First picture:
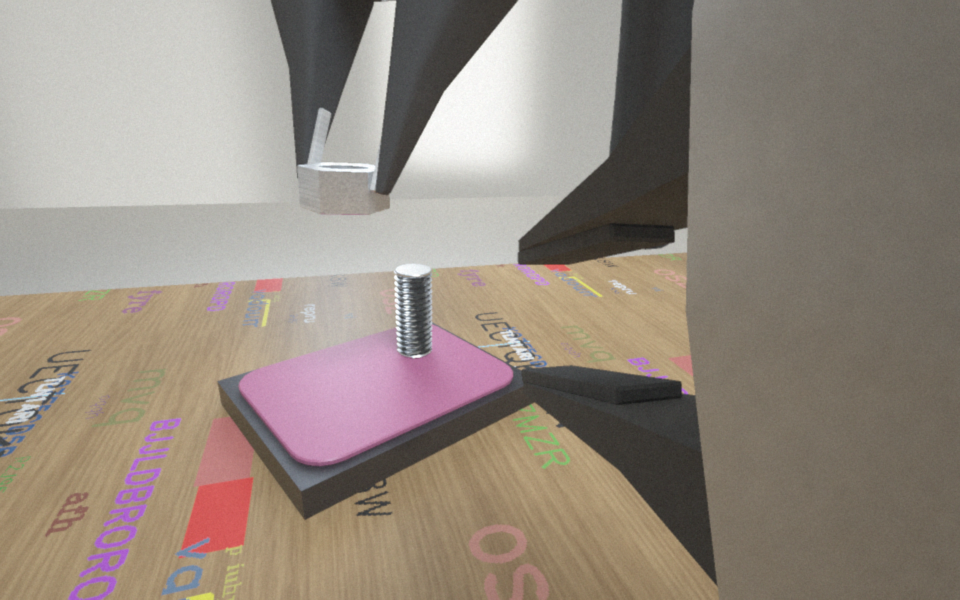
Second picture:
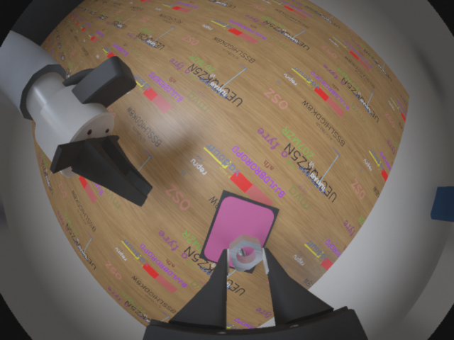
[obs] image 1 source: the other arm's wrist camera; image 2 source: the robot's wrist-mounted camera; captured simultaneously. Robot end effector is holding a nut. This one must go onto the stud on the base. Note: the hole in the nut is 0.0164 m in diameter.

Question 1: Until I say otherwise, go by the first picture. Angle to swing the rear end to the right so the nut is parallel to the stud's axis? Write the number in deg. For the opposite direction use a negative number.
-2
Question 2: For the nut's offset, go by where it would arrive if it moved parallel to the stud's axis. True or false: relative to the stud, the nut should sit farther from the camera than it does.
True
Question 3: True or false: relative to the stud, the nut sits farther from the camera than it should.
False
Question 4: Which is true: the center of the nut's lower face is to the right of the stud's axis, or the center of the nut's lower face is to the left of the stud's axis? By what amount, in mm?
left, 24.2 mm
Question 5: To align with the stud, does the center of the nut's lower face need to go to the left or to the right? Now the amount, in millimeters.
right, 24.2 mm
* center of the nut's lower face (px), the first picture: (345, 208)
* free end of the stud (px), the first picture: (413, 269)
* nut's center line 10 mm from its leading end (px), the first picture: (344, 178)
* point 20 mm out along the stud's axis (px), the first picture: (412, 222)
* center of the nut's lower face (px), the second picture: (245, 248)
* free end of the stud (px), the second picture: (240, 266)
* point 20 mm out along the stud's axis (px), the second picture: (242, 275)
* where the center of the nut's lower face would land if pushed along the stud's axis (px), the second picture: (242, 237)
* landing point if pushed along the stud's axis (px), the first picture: (351, 295)
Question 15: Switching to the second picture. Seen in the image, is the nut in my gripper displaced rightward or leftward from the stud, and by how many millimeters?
Rightward, 6.9 mm
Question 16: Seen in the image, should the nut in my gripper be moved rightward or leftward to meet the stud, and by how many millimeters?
Leftward, 6.9 mm
